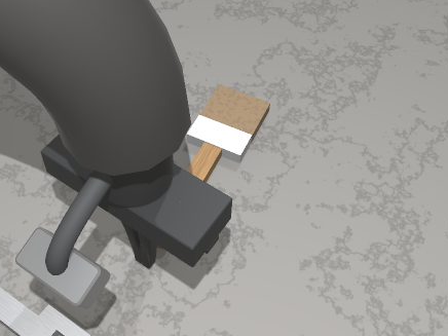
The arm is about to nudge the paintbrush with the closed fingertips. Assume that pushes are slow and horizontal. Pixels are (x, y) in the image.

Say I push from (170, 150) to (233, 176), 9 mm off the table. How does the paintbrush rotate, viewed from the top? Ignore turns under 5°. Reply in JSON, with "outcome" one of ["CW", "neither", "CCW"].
{"outcome": "CCW"}
